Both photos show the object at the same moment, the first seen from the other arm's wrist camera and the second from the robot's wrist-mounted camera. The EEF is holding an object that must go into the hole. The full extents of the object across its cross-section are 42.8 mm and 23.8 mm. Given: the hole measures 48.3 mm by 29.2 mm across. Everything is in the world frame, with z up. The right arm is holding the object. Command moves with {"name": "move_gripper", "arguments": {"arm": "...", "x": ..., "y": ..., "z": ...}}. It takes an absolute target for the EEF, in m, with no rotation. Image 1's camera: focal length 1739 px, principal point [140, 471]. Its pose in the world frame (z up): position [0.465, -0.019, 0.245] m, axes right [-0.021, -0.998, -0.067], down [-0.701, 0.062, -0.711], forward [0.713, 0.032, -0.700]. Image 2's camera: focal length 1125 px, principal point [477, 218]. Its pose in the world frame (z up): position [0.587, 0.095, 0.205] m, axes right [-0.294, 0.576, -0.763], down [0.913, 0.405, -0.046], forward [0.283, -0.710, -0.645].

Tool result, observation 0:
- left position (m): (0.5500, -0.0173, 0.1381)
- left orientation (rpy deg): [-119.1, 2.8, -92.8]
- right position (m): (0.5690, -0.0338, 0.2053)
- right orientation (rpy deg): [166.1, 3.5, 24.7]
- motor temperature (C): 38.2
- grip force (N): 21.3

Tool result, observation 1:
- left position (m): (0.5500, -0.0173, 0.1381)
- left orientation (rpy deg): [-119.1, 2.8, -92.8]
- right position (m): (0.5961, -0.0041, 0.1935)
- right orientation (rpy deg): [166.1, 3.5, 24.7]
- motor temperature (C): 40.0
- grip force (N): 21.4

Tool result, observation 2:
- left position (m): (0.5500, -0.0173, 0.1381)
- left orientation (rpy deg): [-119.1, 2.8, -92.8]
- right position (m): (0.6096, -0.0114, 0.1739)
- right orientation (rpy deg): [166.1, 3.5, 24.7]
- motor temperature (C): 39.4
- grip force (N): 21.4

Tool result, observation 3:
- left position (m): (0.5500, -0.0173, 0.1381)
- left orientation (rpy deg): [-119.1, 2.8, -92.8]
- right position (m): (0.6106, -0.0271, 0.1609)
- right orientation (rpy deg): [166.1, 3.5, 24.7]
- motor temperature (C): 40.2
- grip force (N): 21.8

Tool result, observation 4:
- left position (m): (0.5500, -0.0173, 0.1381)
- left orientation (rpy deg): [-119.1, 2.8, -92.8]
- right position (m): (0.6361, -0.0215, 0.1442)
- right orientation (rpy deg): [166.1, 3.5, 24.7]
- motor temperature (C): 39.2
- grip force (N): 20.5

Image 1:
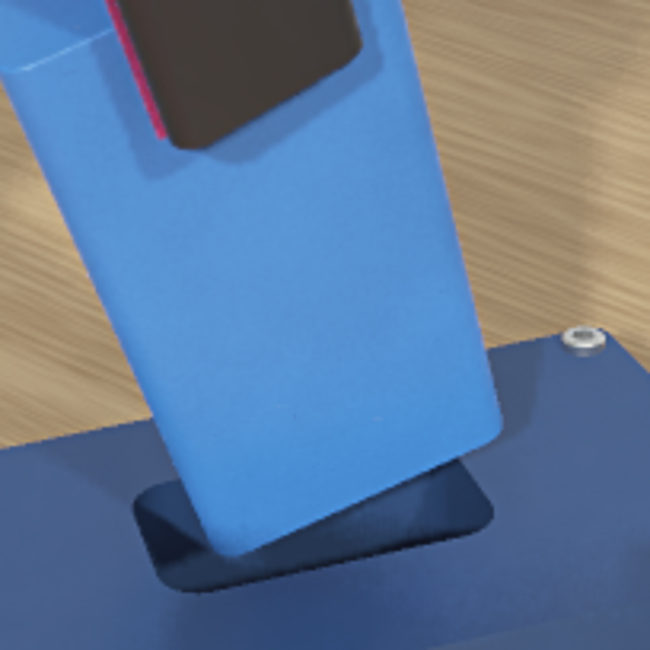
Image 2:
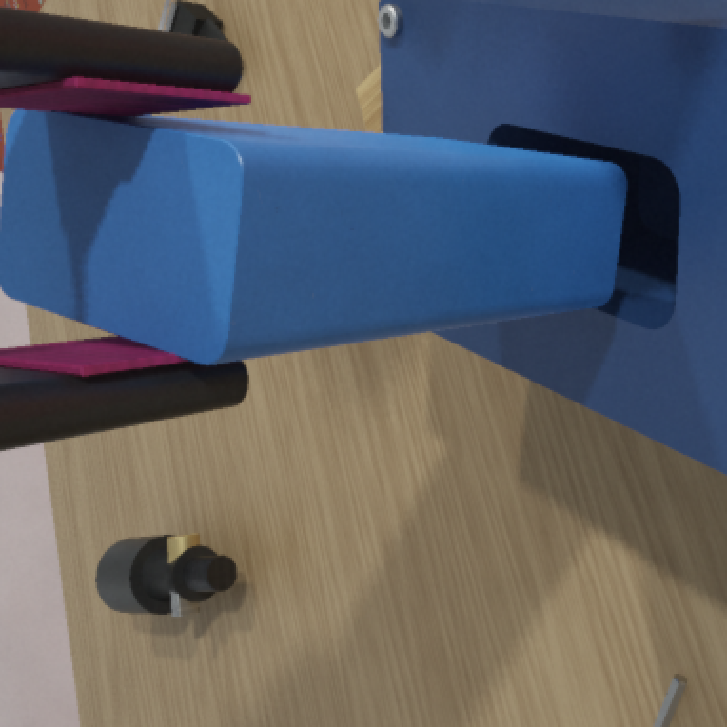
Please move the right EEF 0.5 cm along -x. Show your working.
Now at (0.6361, -0.0215, 0.1442)
Move by (-0.0050, 0.0000, 0.0000)
x: 0.6361 - 0.0050 = 0.6311
y: -0.0215 + 0.0000 = -0.0215
z: 0.1442 + 0.0000 = 0.1442
Answer: {"name": "move_gripper", "arguments": {"arm": "right", "x": 0.6311, "y": -0.0215, "z": 0.1442}}
